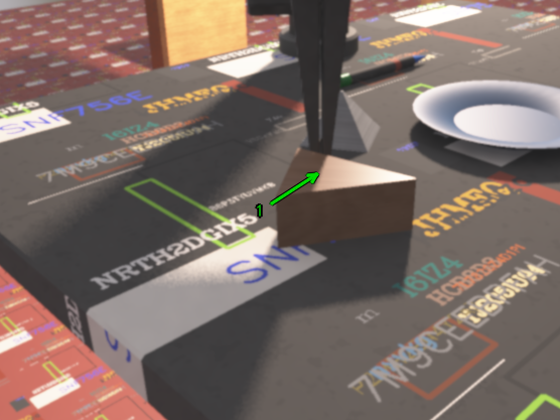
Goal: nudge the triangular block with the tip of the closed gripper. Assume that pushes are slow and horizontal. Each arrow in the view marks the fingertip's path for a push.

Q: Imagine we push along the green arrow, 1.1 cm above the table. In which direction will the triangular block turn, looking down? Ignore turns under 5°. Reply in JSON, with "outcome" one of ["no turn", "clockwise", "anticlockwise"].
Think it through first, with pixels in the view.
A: The push goes from [271, 203] to [316, 174].
In the view, it goes mostly right.
The center of mass is at [329, 198]. Projected to the push's height, it's at [329, 207].
The push's line passes above the center of mass.
Pushing right, above the center of mass, turns it clockwise.
Answer: {"outcome": "clockwise"}
